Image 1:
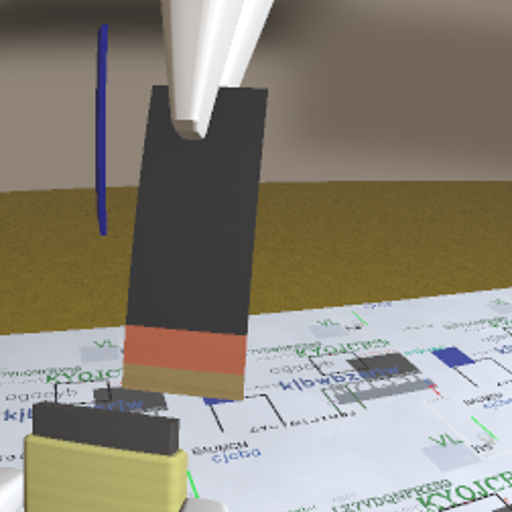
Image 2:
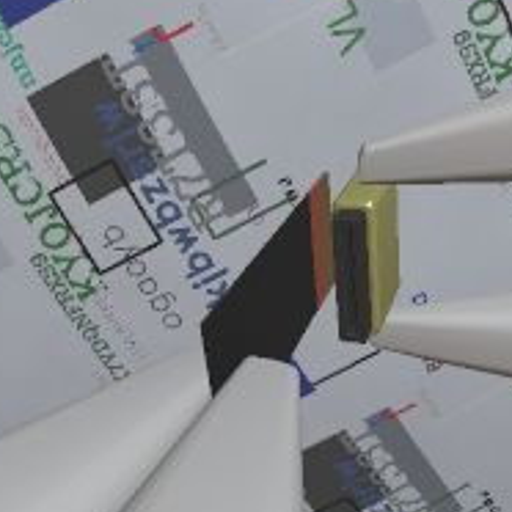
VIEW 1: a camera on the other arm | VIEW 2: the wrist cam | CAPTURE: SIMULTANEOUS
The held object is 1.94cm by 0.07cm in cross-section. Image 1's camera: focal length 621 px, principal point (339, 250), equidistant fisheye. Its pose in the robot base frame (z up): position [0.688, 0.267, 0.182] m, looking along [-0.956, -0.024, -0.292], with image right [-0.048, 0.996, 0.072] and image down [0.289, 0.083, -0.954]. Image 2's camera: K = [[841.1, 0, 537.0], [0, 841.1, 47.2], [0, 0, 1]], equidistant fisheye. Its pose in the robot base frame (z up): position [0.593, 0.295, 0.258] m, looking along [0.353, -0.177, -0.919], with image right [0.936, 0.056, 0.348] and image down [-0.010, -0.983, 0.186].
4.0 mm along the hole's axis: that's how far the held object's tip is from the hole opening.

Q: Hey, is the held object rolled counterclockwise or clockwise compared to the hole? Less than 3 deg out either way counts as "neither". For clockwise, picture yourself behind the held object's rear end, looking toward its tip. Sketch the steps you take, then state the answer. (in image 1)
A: Across its tip, its midline runs from (123, 388) to (241, 400)
Matched to the hole, that would run from (123, 388) to (241, 400)
So it's rolled about 0°
=> neither
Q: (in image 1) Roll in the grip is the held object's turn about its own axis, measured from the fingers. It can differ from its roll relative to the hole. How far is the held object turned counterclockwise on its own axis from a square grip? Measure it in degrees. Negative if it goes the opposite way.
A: 3
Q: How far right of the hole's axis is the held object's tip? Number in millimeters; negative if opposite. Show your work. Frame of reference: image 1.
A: Tip at (181, 394), hole at (104, 412)
Gap along the axis ≈ 4.0 mm
Pushed straight in, it lands at (180, 419)
Its miss has a component of 75.7 px right
Scale that way ≈ 6.36 px/mm
Offset = 75.7 / 6.36 = 11.9 mm
=> 11.9
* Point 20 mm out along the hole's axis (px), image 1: (112, 284)
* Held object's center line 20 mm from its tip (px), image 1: (190, 265)
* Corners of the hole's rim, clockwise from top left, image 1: (45, 404), (49, 403), (167, 419), (164, 420)
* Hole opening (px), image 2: (348, 283)
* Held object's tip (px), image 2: (329, 228)
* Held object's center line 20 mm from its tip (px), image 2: (291, 283)
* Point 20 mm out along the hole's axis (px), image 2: (315, 343)
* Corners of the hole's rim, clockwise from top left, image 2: (341, 229), (349, 230), (356, 335), (348, 334)
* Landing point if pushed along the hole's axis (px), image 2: (336, 218)
